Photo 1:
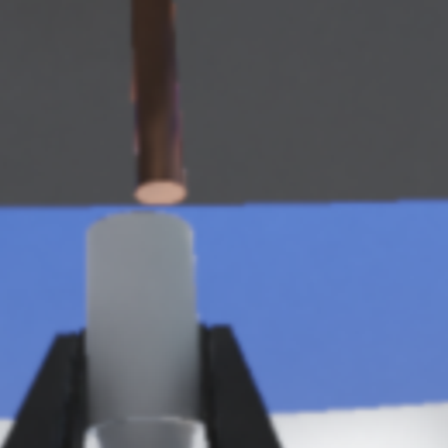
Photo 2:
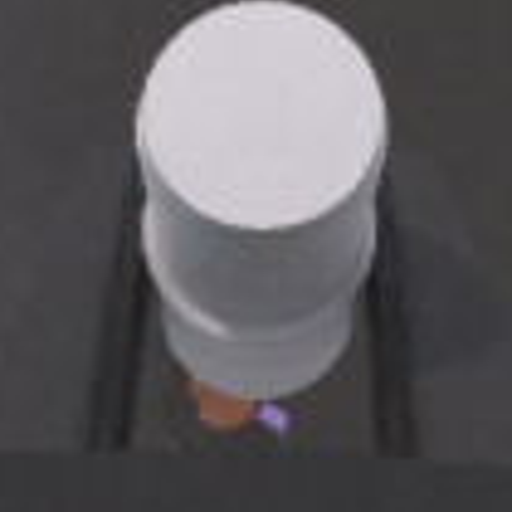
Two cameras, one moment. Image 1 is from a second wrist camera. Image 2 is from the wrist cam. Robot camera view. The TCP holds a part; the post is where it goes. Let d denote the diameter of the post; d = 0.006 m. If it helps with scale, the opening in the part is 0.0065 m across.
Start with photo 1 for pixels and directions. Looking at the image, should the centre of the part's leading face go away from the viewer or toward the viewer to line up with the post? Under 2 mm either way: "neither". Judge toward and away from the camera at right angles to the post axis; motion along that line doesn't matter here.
neither
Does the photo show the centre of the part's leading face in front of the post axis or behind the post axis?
In front
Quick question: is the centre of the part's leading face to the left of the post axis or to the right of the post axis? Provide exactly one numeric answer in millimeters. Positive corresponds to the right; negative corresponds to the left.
-2.9
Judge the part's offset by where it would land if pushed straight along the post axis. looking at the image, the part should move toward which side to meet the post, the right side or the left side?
the right side
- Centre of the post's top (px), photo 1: [160, 193]
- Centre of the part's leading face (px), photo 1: [139, 232]
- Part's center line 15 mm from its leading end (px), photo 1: [143, 350]
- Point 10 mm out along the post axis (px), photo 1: [164, 267]
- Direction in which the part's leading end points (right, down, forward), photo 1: [-0.03, -0.85, 0.52]
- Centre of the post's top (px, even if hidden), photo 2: [217, 300]
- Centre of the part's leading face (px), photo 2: [257, 306]
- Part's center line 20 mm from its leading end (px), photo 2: [258, 246]
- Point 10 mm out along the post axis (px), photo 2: [215, 273]
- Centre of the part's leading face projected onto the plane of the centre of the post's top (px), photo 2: [256, 320]
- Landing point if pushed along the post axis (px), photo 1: [137, 190]
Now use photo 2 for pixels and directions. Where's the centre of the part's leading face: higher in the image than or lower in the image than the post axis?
Lower
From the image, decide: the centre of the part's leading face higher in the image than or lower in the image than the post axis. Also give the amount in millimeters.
Lower, 1.4 mm
